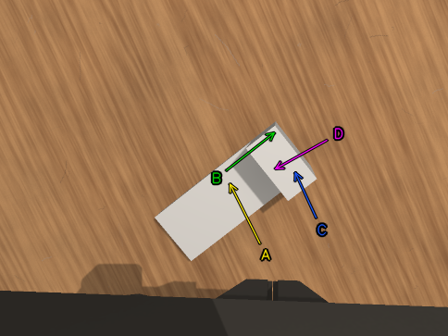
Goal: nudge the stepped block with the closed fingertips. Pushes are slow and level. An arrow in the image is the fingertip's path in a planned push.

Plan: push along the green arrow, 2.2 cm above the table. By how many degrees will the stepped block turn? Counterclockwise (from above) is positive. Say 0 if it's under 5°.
-19
